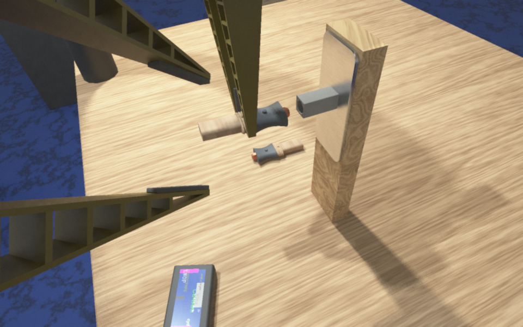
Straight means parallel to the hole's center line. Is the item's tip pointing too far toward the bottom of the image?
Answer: Yes
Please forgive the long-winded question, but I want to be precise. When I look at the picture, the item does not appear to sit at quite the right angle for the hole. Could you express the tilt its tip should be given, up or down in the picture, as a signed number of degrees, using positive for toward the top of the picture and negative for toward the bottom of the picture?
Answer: +3°
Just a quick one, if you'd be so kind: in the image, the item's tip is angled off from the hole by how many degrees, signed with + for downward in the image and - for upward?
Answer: +3°
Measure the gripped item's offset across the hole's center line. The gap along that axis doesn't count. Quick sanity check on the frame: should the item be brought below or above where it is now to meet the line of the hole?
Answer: Above
